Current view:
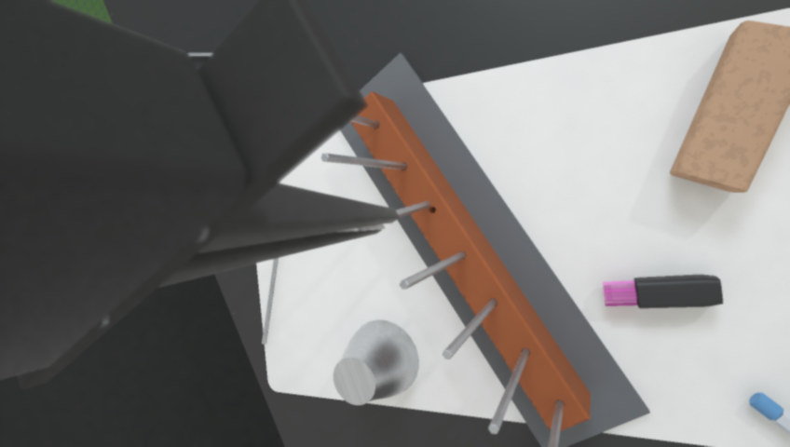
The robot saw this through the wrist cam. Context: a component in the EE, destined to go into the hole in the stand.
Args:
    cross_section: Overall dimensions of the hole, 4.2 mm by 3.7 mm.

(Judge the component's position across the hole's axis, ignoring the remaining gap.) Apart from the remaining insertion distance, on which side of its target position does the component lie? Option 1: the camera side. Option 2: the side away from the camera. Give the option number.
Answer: 2
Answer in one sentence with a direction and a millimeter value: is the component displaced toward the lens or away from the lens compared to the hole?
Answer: It is displaced 2 mm away from the lens.
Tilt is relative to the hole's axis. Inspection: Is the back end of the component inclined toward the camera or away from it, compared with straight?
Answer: The back end is inclined 2° toward the camera.
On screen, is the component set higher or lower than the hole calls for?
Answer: higher
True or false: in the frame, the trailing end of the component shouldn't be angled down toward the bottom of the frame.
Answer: True
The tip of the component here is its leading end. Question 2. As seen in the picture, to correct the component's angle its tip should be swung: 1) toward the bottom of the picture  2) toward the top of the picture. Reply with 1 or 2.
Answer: 1
